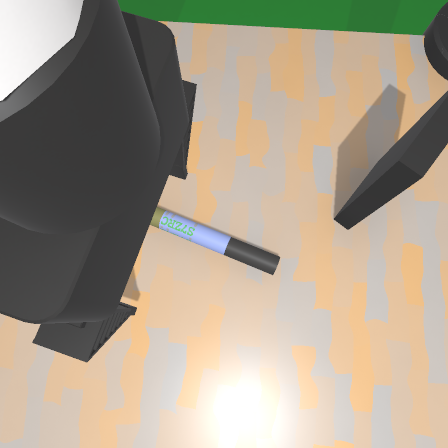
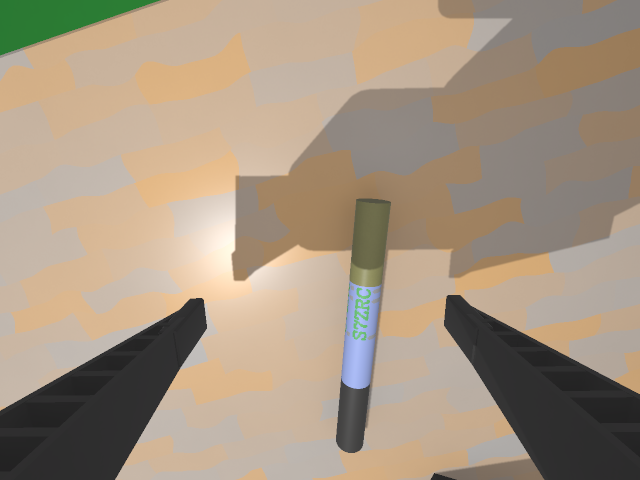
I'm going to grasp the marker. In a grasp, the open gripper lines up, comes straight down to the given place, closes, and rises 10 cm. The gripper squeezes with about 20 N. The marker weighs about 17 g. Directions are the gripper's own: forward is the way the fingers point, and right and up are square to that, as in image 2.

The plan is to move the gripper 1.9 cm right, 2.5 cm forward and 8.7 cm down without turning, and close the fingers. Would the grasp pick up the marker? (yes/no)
yes

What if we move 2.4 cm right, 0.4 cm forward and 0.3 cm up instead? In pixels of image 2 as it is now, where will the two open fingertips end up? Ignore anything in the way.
[262, 302] and [496, 300]

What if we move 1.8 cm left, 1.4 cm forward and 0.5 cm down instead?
[180, 309] and [394, 306]

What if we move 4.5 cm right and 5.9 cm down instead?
[313, 425] and [529, 423]

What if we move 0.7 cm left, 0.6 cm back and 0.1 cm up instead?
[182, 318] and [431, 315]

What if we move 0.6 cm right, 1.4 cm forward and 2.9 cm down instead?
[234, 353] and [441, 351]

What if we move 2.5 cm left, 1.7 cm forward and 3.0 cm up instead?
[157, 236] and [381, 233]

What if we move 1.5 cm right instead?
[240, 313] and [480, 310]
